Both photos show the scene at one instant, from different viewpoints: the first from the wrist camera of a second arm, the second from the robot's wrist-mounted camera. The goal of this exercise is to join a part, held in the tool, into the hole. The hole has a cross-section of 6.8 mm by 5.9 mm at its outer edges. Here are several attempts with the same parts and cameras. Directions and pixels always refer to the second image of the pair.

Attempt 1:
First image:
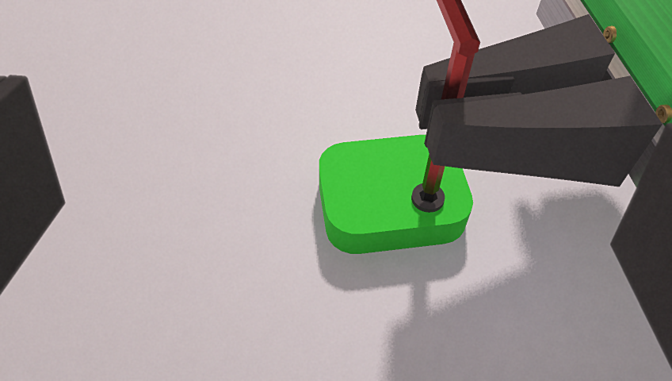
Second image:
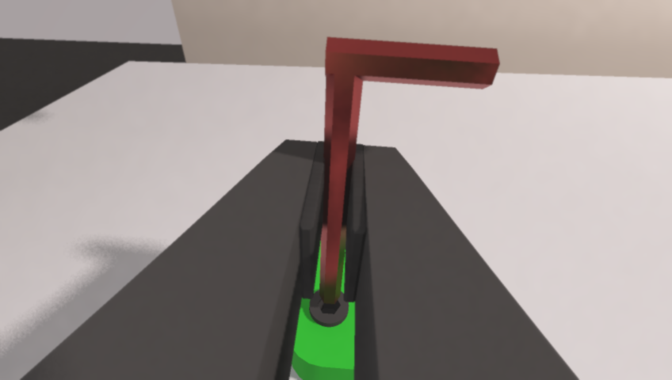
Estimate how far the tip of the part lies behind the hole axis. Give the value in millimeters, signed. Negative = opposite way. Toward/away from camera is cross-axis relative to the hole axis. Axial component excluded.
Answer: 0.0
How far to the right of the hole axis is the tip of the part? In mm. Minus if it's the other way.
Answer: 0.0

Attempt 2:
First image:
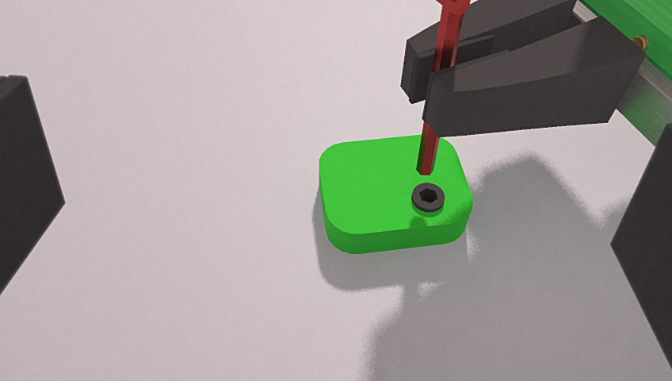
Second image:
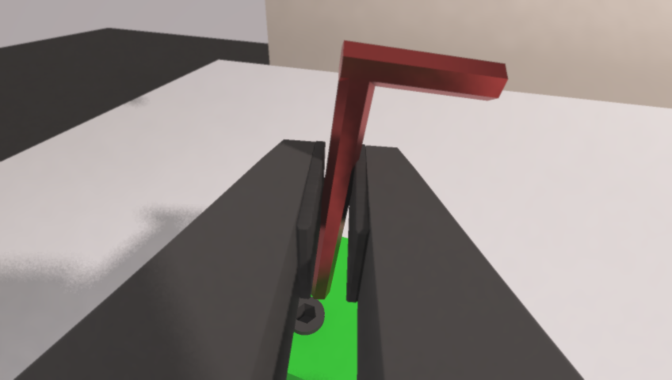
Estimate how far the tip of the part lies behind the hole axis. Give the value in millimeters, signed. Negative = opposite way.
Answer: 0.6
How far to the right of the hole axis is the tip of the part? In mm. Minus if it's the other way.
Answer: 3.9

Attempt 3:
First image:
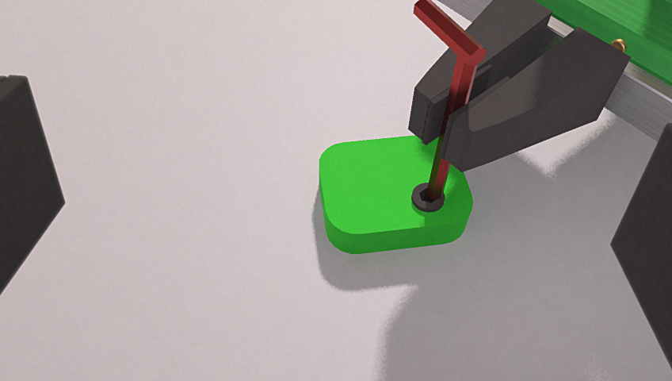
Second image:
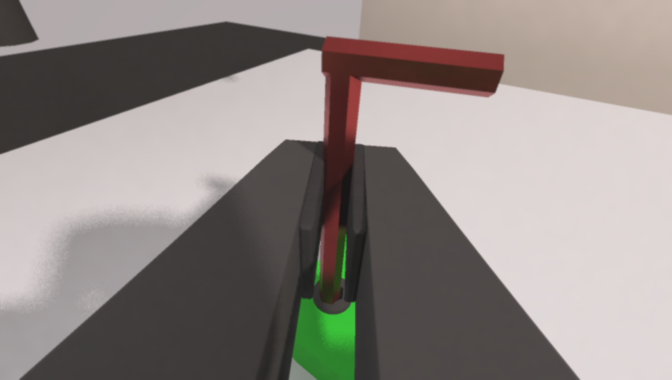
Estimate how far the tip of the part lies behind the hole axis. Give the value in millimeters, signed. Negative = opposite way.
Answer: -1.9
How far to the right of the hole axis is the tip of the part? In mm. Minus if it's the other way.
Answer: -1.0
